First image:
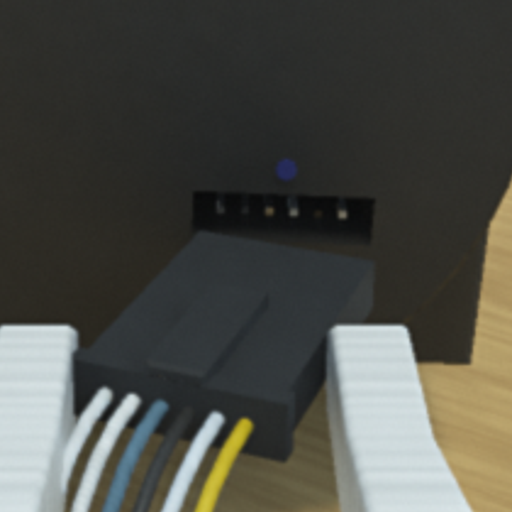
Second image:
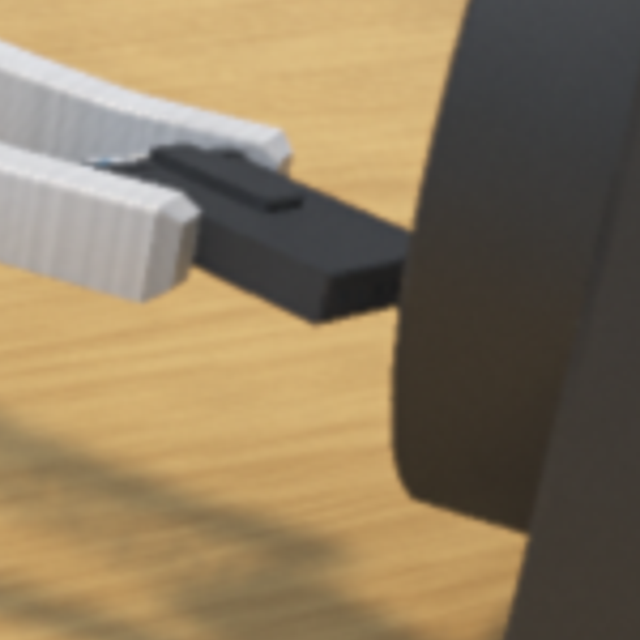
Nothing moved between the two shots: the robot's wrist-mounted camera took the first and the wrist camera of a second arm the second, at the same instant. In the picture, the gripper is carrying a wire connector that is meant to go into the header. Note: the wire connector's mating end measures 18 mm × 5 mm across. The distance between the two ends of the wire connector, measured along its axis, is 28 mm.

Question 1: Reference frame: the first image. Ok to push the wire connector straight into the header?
Not yet. Tilt the wire connector's back end 22° right and 4° away from the camera, pivoting on its tip. Turn it 3° clockwise, as seen from its back end. Shift the wire connector 2.4 mm towards the camera. Then push it straight in.
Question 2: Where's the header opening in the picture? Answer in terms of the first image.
[282, 218]
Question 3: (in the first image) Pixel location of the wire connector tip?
[286, 267]
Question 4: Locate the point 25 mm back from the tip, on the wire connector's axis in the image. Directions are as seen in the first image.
[189, 390]
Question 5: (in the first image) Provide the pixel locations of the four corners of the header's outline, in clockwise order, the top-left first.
[193, 190], [375, 198], [370, 245], [191, 238]
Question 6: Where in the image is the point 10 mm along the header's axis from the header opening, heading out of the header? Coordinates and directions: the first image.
[287, 264]
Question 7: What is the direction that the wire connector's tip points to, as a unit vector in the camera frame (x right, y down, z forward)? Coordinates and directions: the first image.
[0.37, -0.36, 0.86]
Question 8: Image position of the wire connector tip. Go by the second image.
[388, 287]
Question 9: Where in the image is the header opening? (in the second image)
[459, 279]
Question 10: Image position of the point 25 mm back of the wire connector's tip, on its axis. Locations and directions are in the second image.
[183, 193]
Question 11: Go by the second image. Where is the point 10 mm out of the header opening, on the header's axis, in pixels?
[350, 249]
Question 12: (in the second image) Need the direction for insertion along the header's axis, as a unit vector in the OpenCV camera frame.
[0.88, 0.27, -0.38]
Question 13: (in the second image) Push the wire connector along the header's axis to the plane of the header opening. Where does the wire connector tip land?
[453, 305]
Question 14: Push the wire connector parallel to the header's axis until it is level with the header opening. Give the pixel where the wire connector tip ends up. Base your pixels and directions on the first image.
[283, 240]
